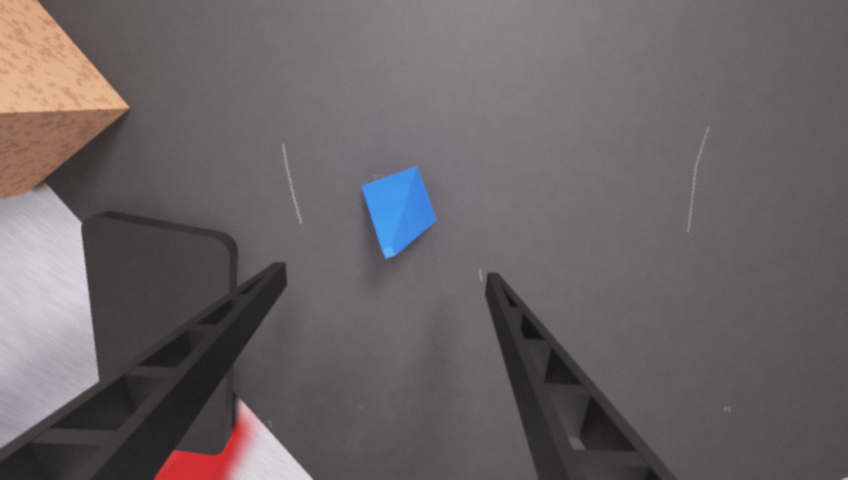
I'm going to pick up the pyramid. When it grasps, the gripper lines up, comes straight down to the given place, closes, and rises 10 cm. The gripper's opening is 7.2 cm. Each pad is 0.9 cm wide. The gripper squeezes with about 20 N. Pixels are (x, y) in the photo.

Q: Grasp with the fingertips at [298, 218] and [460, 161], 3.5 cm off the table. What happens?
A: The fingers miss it, and close on air.
